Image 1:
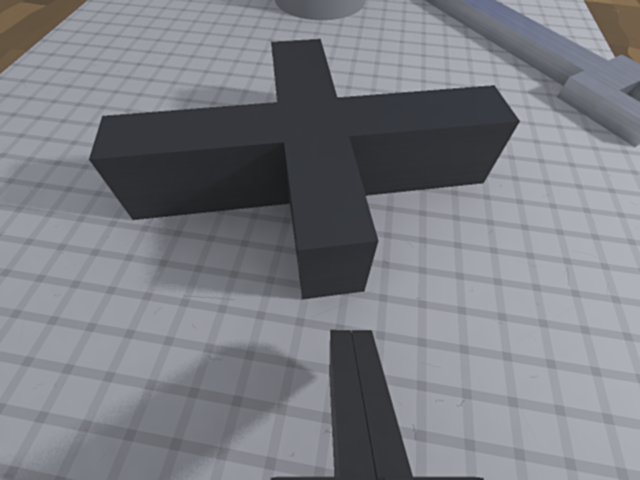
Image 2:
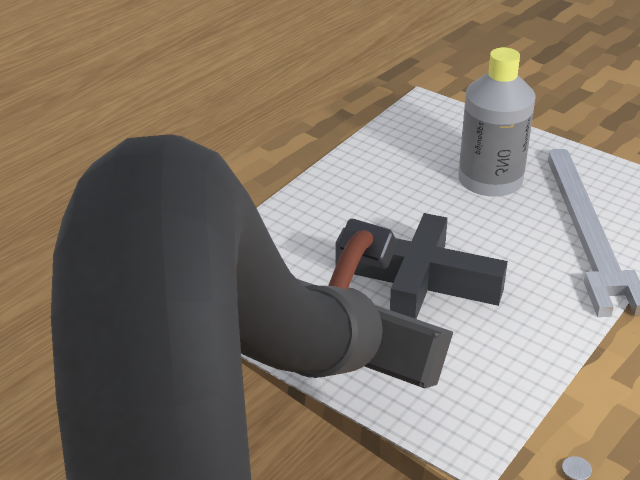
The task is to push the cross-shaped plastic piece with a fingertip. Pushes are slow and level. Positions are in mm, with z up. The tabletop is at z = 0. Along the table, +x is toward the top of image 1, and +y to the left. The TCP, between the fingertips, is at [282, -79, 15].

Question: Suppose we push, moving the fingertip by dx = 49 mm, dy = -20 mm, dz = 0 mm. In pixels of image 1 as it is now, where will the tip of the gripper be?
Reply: [396, 215]

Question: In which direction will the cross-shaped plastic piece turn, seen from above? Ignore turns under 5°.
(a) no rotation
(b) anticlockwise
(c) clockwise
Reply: b

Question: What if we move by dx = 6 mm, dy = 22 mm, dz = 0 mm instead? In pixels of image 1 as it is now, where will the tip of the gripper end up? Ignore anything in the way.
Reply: [277, 329]

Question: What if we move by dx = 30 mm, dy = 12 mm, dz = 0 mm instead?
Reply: [309, 261]
